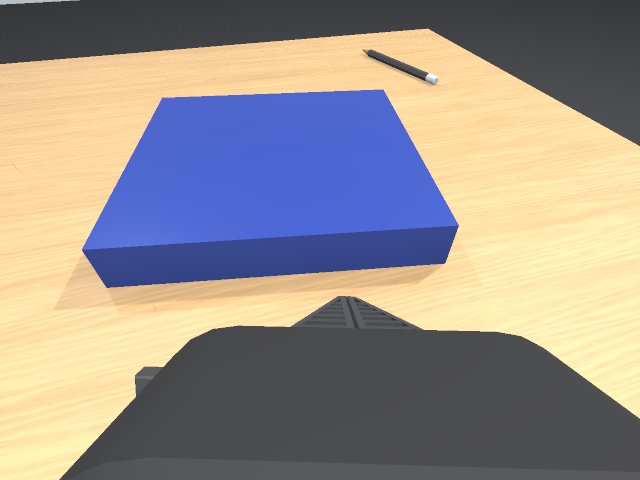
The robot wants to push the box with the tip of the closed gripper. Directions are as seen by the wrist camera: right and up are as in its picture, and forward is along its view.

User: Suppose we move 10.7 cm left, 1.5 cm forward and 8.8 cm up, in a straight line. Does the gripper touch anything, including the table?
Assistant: No.
